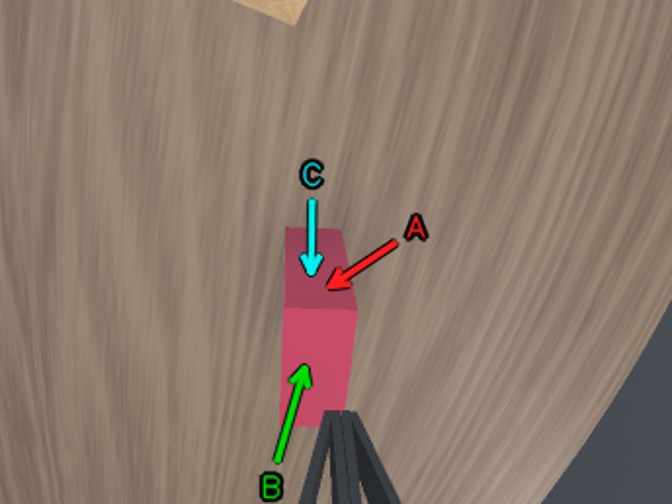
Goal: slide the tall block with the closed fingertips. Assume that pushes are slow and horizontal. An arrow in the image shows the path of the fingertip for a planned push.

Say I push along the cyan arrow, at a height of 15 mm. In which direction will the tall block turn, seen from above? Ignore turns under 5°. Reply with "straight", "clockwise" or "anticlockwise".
straight

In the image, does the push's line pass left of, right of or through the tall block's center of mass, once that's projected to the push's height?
Through it

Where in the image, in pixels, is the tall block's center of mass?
[312, 320]

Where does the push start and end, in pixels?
From [312, 201] to [311, 272]
